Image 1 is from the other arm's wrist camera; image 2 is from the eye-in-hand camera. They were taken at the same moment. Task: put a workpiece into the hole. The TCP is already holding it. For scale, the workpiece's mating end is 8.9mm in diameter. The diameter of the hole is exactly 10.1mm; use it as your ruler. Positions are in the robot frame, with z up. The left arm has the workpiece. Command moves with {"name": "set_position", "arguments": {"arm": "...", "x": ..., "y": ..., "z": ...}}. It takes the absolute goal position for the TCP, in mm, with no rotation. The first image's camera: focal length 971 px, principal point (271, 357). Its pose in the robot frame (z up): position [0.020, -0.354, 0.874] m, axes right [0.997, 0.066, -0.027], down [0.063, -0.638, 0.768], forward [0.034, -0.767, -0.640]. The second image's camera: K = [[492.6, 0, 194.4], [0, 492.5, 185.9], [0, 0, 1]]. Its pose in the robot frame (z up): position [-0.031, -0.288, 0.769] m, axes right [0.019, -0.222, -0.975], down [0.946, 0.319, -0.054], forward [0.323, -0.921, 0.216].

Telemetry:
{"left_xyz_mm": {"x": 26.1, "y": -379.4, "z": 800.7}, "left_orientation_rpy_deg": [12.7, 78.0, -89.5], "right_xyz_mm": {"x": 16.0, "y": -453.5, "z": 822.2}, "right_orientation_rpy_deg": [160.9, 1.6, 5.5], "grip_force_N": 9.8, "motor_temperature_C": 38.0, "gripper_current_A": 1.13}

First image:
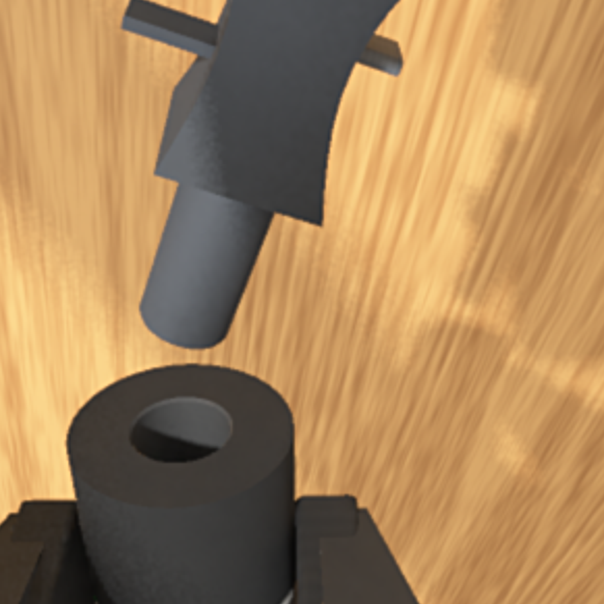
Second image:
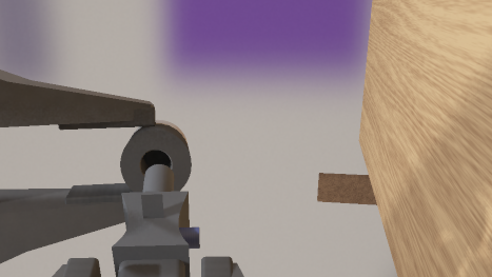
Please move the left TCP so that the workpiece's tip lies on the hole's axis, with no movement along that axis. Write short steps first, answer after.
Now at {"x": 26.1, "y": -379.4, "z": 800.7}
Move by {"x": -1.1, "y": 0.3, "z": 1.4}
x: 26.1 - 1.1 = 25.0
y: -379.4 + 0.3 = -379.1
z: 800.7 + 1.4 = 802.1
Answer: {"name": "set_position", "arguments": {"arm": "left", "x": 25.0, "y": -379.1, "z": 802.1}}
